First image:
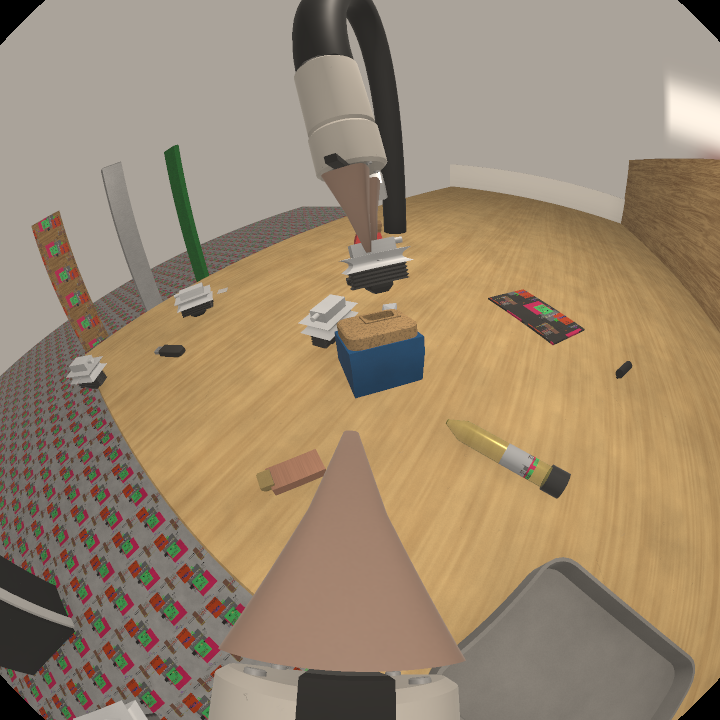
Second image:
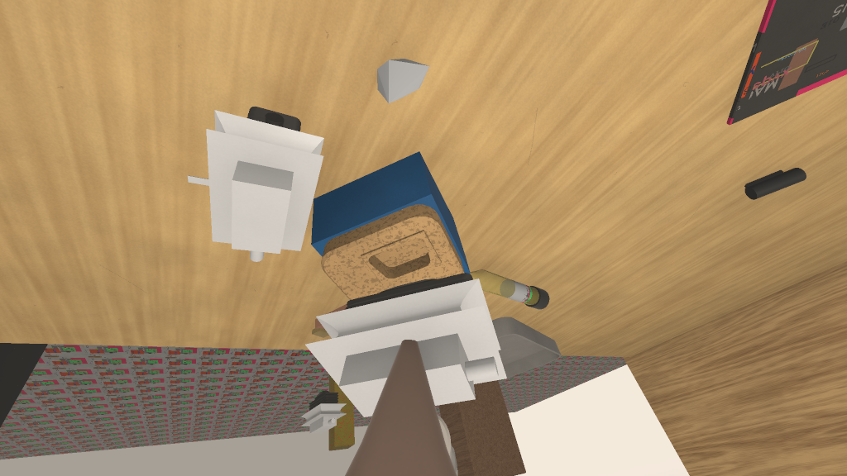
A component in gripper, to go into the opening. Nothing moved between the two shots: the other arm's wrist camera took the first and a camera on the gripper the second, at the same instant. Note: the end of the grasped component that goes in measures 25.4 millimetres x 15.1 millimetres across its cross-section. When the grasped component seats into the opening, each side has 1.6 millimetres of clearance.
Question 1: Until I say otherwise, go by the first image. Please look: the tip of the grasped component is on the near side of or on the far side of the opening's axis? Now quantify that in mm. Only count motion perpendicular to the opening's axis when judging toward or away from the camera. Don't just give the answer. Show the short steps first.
The first image: tip at (381, 292), opening at (379, 315)
The second image: tip at (414, 289), opening at (402, 260)
Let g be the gap along the axis, d the offset away from the first image's camera, and s the offset to the right in the first image
s ≈ 4.6 mm
In the first image it looks 20.3 mm out along the axis: 0.95 g + 0.31 d = 20.3
In the second image it looks 12.7 mm out along the axis: 0.68 g - 0.73 d - 0.07 s = 12.7
Solving: g = 20.9 mm, d = 1.6 mm
Final answer: Far side, 1.6 mm
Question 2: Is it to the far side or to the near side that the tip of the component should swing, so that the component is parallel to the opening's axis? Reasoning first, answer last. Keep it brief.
If it were straight, the component would be seen about 76° from end-on
It's seen about 82° from end-on
Its rear end leans 82 - 76 = 6° to the far side, so its tip points to the near side
Final answer: Far side
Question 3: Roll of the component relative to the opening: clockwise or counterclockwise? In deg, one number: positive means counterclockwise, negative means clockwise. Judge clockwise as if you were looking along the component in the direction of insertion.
-5
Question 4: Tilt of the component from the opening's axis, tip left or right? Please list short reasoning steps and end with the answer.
Tip at (381, 292)
30 mm back along its center line: (374, 258)
If it were straight, that would be at (377, 258)
The difference has a component of 3.3 px left
At about 1.17 px/mm, that's 3.3 / 1.17 = 2.8 mm
Its rear end leans asin(2.8 / 30) = 5° that way, so its tip points right
Final answer: Right
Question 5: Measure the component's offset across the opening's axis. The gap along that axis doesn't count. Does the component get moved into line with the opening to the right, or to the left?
left
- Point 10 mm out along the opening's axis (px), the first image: (377, 304)
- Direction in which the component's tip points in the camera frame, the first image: [0.22, 0.91, 0.34]
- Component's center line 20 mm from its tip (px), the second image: (411, 327)
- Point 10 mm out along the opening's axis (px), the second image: (402, 275)
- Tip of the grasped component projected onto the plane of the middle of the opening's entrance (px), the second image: (411, 256)
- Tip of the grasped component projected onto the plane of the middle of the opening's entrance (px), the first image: (384, 314)
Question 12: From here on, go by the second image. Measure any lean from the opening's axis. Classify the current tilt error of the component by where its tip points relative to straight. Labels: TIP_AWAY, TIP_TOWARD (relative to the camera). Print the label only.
TIP_AWAY
